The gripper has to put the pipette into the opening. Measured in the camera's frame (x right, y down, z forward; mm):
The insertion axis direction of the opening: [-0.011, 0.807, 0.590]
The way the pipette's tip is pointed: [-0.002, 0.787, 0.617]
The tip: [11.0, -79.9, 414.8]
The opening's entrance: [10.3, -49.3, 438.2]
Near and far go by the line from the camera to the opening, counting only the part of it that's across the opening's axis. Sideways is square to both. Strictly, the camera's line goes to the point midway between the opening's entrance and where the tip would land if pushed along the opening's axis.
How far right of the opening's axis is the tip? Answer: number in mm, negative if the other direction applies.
0
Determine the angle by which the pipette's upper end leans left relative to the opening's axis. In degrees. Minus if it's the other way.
+0.5
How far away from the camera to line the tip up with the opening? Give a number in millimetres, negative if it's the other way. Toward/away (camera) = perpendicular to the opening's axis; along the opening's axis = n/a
+1
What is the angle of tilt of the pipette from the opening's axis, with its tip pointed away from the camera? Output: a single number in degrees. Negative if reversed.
+2.0
